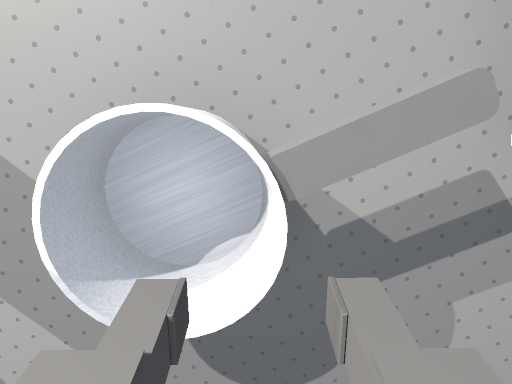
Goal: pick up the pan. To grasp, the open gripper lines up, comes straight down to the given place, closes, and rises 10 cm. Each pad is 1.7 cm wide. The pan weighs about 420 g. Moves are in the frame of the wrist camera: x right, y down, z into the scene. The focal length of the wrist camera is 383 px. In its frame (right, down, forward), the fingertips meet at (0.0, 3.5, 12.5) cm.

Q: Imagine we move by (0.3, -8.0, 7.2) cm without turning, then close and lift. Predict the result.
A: A finger hits the pan on the way in.

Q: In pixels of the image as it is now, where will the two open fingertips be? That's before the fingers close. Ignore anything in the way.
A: (218, 104) and (306, 103)
